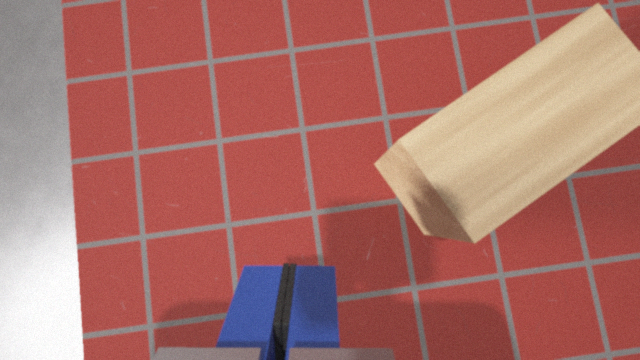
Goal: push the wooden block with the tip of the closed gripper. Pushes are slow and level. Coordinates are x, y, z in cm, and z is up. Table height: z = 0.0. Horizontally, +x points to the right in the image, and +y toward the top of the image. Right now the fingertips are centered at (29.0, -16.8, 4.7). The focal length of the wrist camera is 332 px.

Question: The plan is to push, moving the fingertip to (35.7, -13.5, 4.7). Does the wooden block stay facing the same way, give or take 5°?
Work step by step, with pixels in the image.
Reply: The push goes from (291, 291) to (492, 188).
In the image, it goes mostly right.
The center of mass is at (497, 137). Projected to the push's height, it's at (529, 122).
The push's line passes below the center of mass.
Pushing right, below the center of mass, turns it counterclockwise.
Answer: No.

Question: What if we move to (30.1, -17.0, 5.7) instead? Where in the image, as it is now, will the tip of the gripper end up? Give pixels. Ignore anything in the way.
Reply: (324, 305)

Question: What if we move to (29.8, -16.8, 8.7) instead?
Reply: (310, 336)
